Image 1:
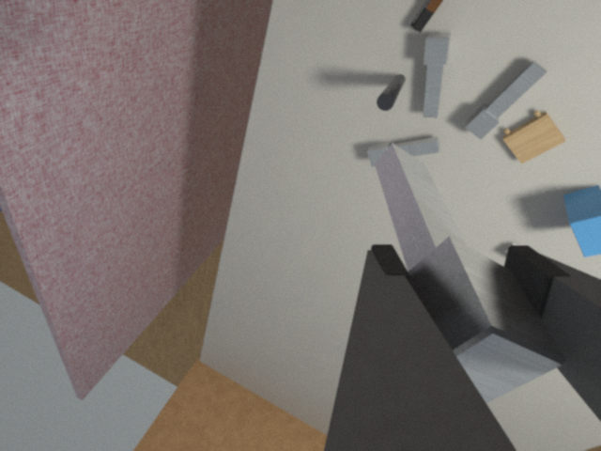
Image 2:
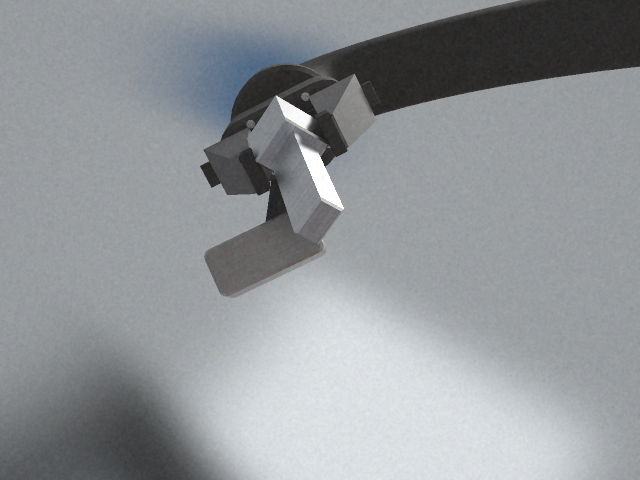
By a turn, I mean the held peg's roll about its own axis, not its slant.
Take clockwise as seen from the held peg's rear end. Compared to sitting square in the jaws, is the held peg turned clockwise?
yes
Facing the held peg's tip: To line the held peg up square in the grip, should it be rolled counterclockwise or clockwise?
clockwise
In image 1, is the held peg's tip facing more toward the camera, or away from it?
away
